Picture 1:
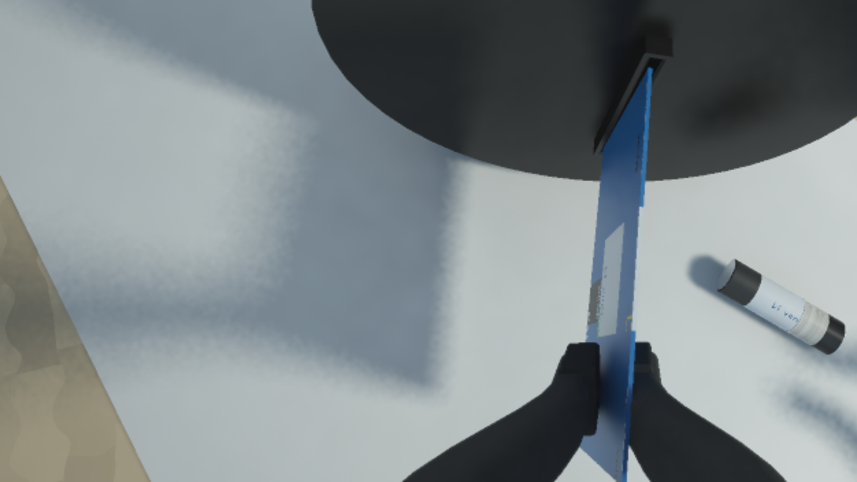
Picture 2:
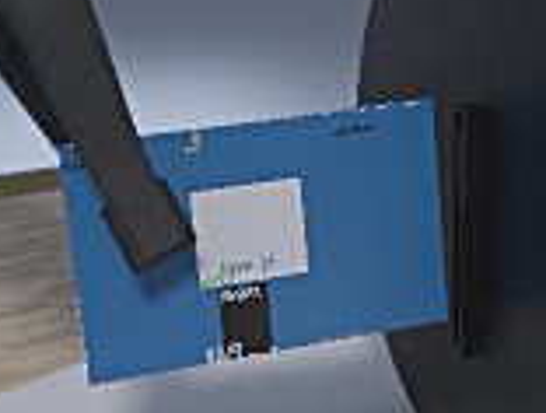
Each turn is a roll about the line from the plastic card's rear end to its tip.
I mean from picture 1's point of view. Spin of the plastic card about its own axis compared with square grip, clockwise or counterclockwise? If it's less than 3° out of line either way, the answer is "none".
clockwise

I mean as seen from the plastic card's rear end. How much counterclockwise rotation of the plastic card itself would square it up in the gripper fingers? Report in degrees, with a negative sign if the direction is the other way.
14

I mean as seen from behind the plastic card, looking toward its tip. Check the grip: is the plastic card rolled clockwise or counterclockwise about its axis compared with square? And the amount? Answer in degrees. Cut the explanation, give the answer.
clockwise, 14°

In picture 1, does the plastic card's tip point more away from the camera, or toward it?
away

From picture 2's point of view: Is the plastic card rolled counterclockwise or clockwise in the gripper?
clockwise
